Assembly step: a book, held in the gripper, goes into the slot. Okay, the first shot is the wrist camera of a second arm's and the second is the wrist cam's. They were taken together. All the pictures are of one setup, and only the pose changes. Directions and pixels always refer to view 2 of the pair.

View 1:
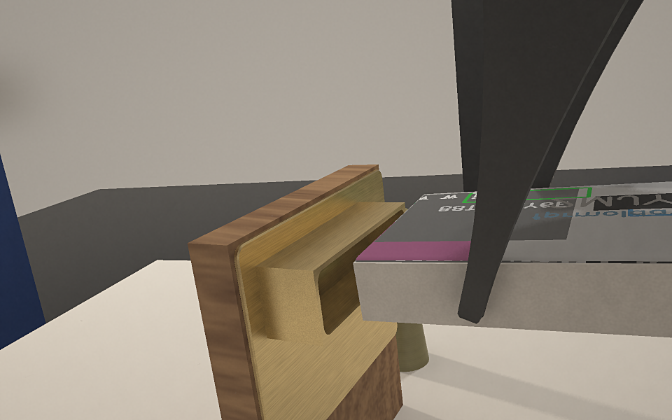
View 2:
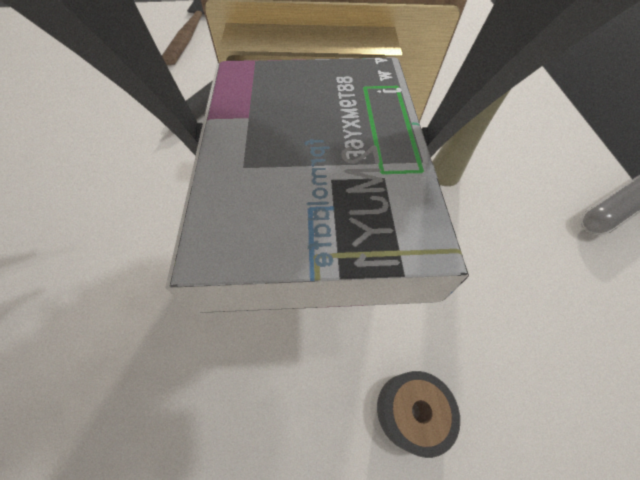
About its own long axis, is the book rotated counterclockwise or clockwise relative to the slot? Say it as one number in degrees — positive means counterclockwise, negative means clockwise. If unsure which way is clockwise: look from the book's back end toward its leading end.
1.3

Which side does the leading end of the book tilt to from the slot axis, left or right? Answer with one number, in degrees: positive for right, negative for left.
-1.9

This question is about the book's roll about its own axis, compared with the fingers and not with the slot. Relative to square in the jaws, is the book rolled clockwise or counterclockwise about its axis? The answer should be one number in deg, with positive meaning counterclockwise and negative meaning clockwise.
1.3

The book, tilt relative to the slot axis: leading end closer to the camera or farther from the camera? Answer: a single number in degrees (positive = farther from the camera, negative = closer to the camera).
2.6

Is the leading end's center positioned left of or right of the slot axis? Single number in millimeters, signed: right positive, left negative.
-0.4

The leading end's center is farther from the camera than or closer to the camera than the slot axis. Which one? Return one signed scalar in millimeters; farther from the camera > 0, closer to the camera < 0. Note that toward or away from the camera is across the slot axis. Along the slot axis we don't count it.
-6.9
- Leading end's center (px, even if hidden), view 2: (310, 83)
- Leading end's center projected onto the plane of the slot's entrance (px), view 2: (310, 66)
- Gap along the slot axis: 12.3 mm

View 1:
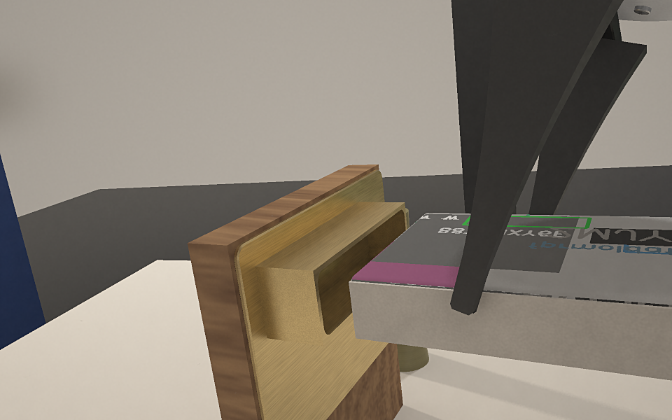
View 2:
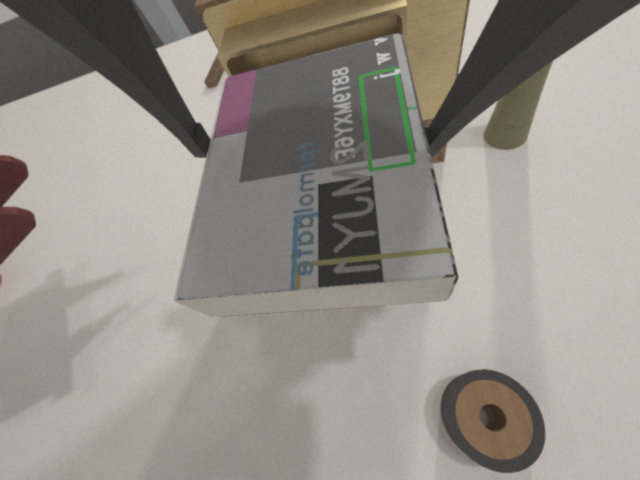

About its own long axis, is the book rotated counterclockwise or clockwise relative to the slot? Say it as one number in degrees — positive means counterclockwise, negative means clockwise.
0.0

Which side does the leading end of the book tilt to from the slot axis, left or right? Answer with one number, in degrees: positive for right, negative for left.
0.0

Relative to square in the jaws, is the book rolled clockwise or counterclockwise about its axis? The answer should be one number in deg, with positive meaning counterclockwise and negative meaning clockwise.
15.7

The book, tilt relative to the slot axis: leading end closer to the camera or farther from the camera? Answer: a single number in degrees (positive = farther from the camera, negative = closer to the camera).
0.1

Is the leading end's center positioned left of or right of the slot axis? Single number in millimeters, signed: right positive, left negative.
0.1

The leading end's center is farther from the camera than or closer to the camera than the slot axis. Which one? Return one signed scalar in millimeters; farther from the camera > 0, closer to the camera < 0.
0.4
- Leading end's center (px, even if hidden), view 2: (314, 80)
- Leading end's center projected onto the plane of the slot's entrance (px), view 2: (314, 64)
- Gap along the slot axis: 10.6 mm
